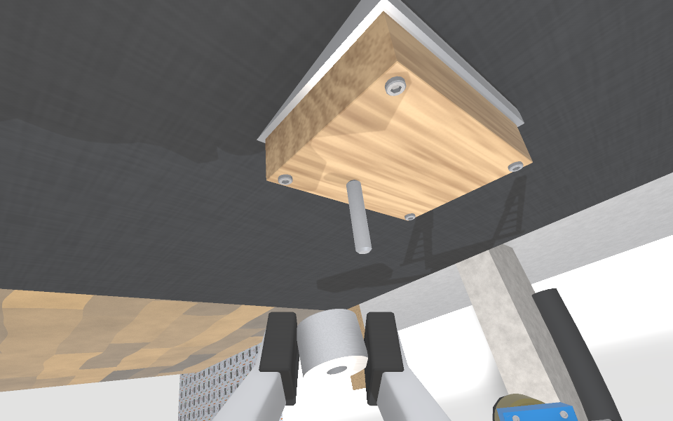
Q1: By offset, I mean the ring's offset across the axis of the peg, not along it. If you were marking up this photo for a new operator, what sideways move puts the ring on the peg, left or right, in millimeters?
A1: Right, 18 mm
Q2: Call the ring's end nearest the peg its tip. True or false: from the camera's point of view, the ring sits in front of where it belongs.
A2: False
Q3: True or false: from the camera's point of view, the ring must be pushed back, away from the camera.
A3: False
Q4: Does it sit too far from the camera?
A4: Yes.
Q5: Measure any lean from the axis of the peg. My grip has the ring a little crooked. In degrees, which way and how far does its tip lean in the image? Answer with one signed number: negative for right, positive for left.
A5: 8.6°
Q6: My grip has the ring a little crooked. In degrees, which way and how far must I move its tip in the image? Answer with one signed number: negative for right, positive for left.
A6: -8.6°
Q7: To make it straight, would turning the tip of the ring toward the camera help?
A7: Yes
